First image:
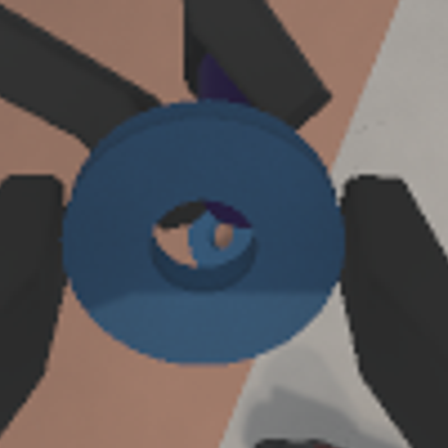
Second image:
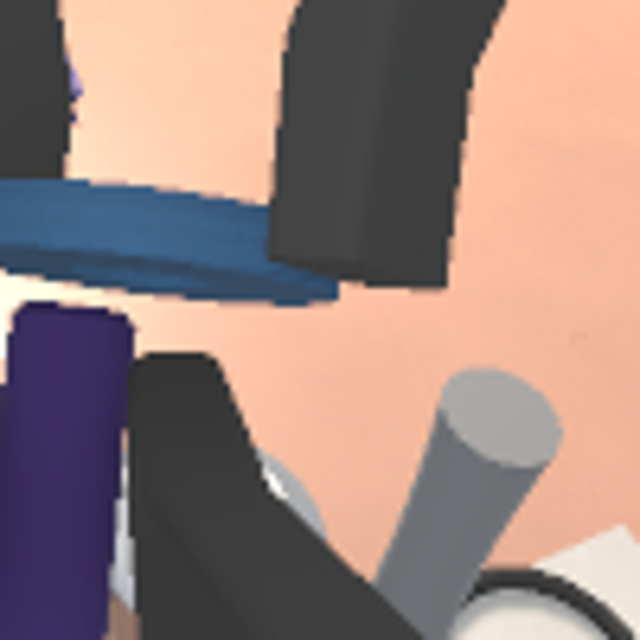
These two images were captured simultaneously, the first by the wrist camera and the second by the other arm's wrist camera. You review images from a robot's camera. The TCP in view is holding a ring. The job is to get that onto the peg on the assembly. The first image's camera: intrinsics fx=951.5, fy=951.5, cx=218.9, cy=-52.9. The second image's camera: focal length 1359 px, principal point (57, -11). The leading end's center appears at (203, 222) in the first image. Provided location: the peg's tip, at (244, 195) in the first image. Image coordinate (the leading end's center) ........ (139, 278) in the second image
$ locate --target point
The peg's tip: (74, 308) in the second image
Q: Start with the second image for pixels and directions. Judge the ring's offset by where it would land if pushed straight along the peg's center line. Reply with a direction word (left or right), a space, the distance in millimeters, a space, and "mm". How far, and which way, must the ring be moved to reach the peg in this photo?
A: left 6 mm
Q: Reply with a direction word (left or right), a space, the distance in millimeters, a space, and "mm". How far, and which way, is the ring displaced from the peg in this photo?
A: right 6 mm
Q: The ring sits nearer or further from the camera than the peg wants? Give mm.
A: Nearer, 2 mm.
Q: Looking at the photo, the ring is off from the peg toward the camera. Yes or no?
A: Yes
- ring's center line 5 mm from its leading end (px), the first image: (203, 245)
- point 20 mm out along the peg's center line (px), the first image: (254, 289)
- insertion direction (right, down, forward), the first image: [-0.03, -0.29, 0.96]
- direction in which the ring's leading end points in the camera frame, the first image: [-0.01, -0.28, 0.96]
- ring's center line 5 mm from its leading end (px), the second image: (145, 223)
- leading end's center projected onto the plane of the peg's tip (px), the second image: (135, 313)
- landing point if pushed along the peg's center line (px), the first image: (203, 209)
